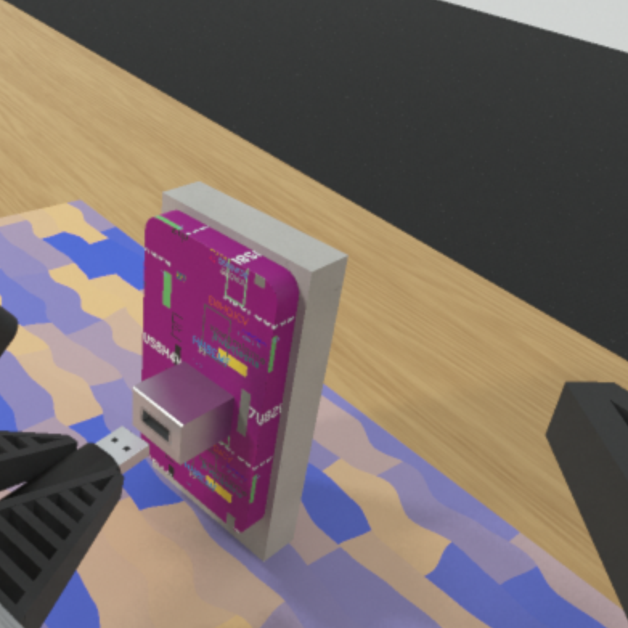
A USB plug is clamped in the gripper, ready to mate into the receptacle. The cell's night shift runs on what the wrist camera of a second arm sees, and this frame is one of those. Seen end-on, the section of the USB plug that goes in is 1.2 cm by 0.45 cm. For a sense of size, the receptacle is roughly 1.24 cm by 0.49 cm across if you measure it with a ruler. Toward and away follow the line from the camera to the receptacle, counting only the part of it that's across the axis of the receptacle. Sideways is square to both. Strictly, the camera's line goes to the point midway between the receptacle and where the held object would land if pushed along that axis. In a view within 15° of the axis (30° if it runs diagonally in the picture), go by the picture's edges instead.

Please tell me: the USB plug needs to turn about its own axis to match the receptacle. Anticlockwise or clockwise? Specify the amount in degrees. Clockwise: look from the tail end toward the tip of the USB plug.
4 degrees clockwise
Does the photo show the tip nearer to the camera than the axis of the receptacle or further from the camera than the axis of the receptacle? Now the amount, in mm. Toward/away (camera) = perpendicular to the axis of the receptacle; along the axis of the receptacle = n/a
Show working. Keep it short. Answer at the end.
Tip at [136, 440], receptacle at [155, 425]
Gap along the axis ≈ 7.4 mm
Pushed straight in, it lands at [155, 429]
Its miss has a component of 2.1 px further from the camera
Scale that way ≈ 1.65 px/mm
Offset = 2.1 / 1.65 = 1.3 mm
=> 1.3 mm further
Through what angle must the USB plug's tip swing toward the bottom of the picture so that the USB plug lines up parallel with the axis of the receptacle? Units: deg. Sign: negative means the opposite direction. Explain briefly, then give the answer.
Tip at [136, 440]
10 mm back along its center line: [110, 457]
If it were straight, that would be at [108, 455]
The difference has a component of 3.1 px toward the bottom of the picture
At about 3.49 px/mm, that's 3.1 / 3.49 = 0.9 mm
Its tail end leans asin(0.9 / 10) = 5° that way, so its tip points toward the top of the picture
=> 5
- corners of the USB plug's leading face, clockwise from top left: [122, 425], [149, 443], [150, 455], [123, 436]
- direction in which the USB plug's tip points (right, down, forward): [0.69, -0.43, 0.58]
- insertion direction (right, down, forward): [0.73, -0.35, 0.59]
